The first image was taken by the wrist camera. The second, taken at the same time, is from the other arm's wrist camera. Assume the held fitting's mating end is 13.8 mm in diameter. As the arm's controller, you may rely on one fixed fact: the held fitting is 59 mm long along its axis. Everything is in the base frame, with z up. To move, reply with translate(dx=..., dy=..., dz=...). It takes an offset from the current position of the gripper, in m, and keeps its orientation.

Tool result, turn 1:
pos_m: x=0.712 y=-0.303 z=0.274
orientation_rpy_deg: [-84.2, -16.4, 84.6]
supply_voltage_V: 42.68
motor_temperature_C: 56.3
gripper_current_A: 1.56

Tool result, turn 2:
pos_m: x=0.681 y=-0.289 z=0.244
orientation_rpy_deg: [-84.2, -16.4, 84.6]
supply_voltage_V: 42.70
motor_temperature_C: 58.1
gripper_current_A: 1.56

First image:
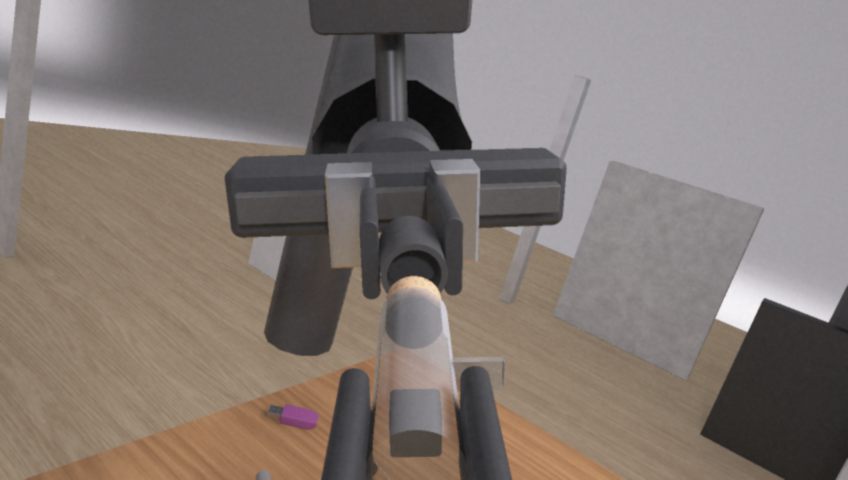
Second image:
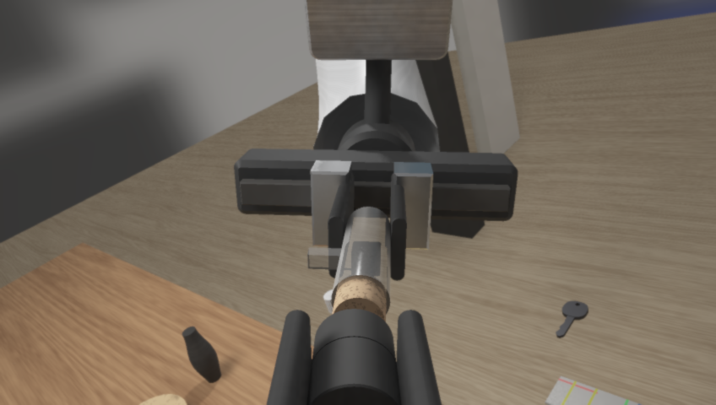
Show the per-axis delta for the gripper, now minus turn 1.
x=-0.031 y=0.014 z=-0.030
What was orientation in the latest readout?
[-84.2, -16.4, 84.6]
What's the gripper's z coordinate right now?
0.244 m
